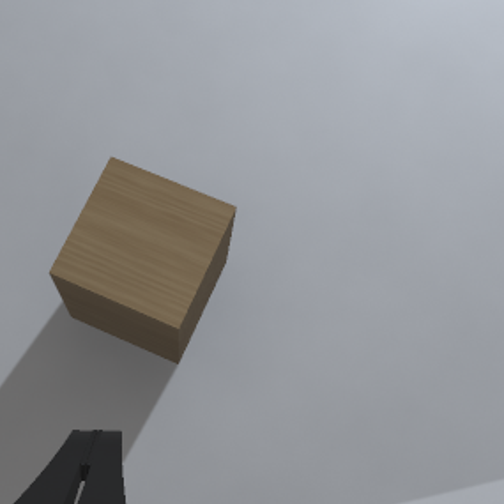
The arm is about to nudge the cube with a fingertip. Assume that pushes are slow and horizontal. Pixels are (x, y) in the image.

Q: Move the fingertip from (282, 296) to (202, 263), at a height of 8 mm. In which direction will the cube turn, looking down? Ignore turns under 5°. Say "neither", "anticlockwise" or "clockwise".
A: anticlockwise
